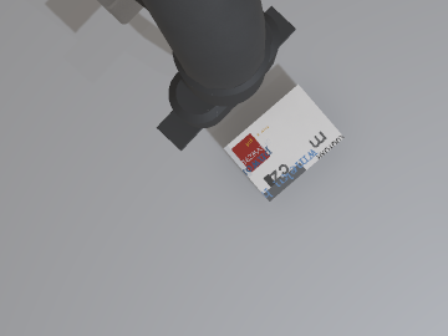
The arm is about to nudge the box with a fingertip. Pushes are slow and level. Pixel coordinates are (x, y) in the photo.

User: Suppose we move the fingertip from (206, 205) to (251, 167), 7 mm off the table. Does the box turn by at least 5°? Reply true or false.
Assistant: false
